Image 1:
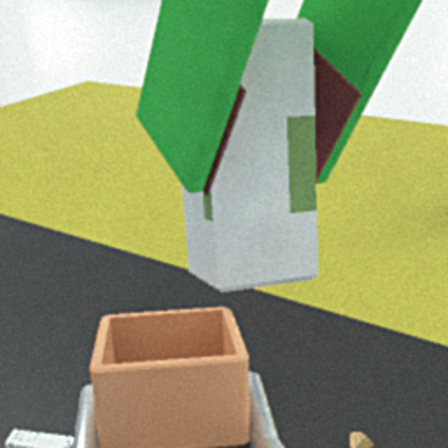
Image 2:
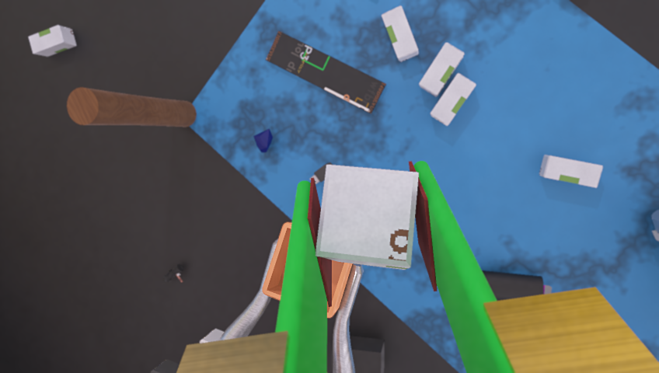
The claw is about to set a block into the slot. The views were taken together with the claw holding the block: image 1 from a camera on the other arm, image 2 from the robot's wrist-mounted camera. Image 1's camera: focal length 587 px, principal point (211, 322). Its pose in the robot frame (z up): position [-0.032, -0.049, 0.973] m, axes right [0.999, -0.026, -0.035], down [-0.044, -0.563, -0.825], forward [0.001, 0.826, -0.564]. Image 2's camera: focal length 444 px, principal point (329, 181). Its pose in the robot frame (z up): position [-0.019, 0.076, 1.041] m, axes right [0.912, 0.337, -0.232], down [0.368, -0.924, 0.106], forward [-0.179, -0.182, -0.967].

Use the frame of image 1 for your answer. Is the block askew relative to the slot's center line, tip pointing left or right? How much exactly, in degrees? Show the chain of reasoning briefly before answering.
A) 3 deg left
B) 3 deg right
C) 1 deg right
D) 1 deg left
Tip at (250, 277)
20 mm back along its center line: (244, 164)
If it were straight, that would be at (248, 165)
The difference has a component of 3.2 px left
At about 5.82 px/mm, that's 3.2 / 5.82 = 0.5 mm
Its tail end leans asin(0.5 / 20) = 1° that way, so its tip points right
Answer: C

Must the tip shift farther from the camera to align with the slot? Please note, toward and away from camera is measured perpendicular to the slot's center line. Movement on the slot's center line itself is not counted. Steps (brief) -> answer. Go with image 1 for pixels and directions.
Image 1: tip at (250, 277), slot at (167, 334)
Image 2: tip at (375, 233), slot at (307, 269)
Let g be the gap along the axis, d the offset away from image 1's camera, and s the offset to the right in image 1
s ≈ 14.3 mm
In image 1 it looks 9.2 mm out along the axis: 0.93 g + 0.37 d - 0.03 s = 9.2
In image 2 it looks -21.3 mm out along the axis: 0.21 g - 0.7 d - 0.68 s = -21.3
Solving: g = 3.4 mm, d = 17.5 mm
Answer: no

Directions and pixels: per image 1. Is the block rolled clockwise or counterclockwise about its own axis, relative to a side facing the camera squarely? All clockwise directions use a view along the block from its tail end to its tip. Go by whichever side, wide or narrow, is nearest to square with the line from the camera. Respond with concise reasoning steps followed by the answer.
Across its tip, its midline runs from (207, 283) to (290, 272)
Square to the camera, that would run from (206, 280) to (294, 275)
So it's rolled about 20° counterclockwise
Answer: counterclockwise

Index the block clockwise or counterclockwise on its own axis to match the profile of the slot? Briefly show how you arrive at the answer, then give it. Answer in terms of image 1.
Across its tip, its midline runs from (207, 283) to (290, 272)
Matched to the slot, that would run from (206, 281) to (293, 274)
So it's rolled about 12° counterclockwise
Answer: clockwise

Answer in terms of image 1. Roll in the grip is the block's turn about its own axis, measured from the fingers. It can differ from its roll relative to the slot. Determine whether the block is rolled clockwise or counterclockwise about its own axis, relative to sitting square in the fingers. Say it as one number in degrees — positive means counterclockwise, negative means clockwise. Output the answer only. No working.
-15

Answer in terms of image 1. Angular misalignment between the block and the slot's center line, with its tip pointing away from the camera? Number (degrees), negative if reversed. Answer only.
-5

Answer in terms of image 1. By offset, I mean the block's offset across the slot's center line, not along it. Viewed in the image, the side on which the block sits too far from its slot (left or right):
Right
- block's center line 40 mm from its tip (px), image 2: (367, 214)
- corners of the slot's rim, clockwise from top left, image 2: (287, 227), (348, 248), (328, 312), (266, 290)
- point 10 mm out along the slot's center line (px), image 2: (300, 272)
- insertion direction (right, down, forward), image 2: [0.15, 0.11, 0.98]
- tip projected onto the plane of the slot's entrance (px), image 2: (375, 233)
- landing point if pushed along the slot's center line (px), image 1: (250, 295)
